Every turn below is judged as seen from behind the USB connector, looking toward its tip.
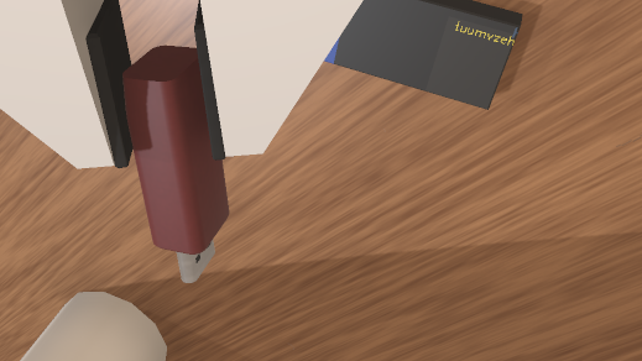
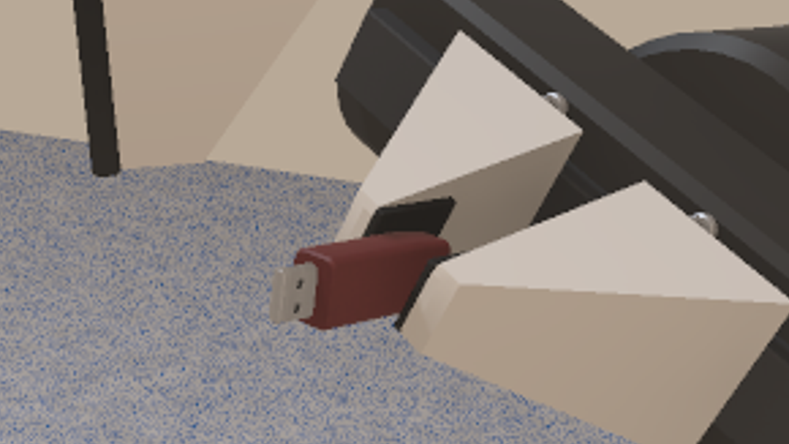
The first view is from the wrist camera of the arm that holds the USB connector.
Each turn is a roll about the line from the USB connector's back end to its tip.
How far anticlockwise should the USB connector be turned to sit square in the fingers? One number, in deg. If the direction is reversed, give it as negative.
23
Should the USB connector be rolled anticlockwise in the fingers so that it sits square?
Yes
